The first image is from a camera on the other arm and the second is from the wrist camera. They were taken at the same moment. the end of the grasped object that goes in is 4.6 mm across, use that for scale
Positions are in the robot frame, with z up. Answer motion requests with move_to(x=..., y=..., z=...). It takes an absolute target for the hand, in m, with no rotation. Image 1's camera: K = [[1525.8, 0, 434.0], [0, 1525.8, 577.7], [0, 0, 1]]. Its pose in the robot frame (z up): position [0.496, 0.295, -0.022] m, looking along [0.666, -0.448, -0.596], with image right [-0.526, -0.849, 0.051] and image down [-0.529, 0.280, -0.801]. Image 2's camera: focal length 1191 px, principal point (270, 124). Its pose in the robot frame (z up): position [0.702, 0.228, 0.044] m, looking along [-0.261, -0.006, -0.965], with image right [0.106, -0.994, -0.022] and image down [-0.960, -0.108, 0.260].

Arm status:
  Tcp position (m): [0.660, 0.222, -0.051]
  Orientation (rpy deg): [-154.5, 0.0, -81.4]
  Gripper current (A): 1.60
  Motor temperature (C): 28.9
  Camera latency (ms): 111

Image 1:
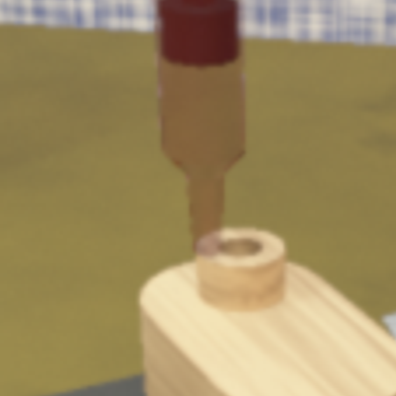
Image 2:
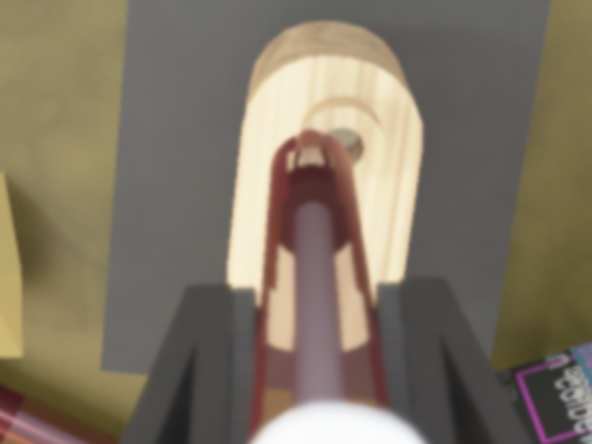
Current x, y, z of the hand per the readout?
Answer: [0.660, 0.222, -0.051]

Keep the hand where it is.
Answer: move_to(x=0.660, y=0.222, z=-0.051)
